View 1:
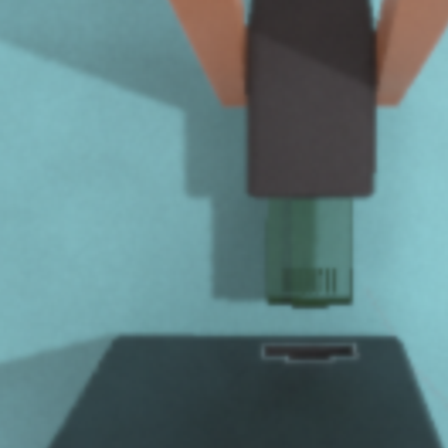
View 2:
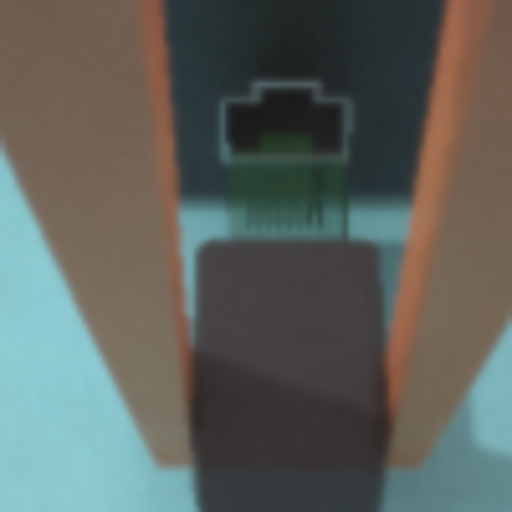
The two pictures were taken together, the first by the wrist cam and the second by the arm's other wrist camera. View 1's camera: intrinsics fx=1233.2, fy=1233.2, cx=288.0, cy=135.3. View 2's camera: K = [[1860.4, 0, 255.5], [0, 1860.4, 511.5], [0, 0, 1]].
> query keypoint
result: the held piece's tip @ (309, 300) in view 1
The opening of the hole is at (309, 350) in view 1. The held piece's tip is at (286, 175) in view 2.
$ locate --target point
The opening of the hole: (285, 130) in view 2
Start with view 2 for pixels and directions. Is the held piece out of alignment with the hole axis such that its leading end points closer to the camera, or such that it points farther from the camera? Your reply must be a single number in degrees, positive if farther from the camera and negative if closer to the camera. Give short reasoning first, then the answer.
If it were straight, the held piece would be seen about 42° from end-on
It's seen about 42° from end-on
Its back end leans 42 - 42 = 0°
So: 0

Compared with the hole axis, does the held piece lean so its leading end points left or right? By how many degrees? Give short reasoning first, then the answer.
Leading end at (286, 175)
30 mm back along its center line: (288, 401)
If it were straight, that would be at (289, 401)
The difference has a component of 0.6 px left
At about 10.99 px/mm, that's 0.6 / 10.99 = 0.1 mm
Its back end leans asin(0.1 / 30) = 0° that way
So: 0°
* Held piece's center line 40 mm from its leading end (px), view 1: (310, 10)
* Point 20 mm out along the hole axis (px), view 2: (287, 269)
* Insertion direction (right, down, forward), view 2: [0.00, -0.79, 0.61]
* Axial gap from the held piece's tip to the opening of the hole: 7.0 mm
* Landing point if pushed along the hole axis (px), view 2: (285, 129)
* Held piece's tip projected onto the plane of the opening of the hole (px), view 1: (309, 350)
